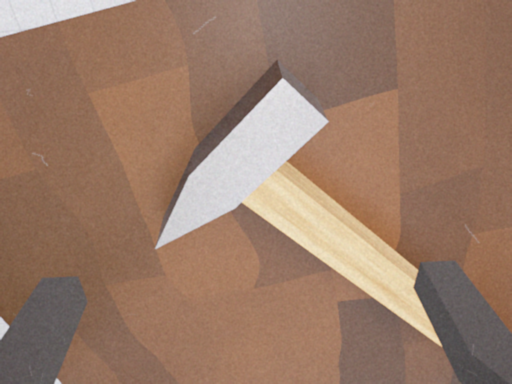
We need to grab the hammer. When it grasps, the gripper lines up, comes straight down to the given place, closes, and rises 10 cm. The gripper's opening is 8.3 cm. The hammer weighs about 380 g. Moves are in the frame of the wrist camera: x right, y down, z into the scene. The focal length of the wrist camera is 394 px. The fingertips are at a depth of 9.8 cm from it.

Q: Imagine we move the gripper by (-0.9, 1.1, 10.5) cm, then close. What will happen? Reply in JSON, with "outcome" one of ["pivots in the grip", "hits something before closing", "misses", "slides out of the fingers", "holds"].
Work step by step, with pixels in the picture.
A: Open fingertips: (156, 260) and (316, 254)
Their height above the table: 0.9 cm
Way in: a finger hits the hammer at (337, 257).
Answer: {"outcome": "hits something before closing"}

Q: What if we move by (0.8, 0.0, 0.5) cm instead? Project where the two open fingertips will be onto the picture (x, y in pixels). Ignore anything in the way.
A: (122, 284) and (438, 271)

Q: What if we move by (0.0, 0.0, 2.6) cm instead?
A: (119, 268) and (382, 257)
